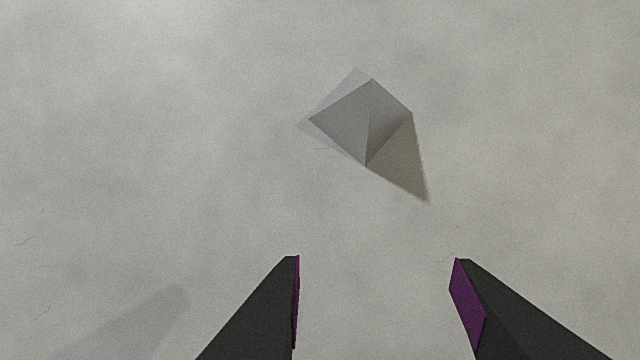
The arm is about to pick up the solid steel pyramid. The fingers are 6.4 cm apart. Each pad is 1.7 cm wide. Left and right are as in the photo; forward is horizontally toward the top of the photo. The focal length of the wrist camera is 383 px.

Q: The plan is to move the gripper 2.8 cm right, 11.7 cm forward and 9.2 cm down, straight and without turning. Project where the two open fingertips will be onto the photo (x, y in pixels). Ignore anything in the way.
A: [346, 90] and [437, 91]

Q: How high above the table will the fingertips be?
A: 1.3 cm

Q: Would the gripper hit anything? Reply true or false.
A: true
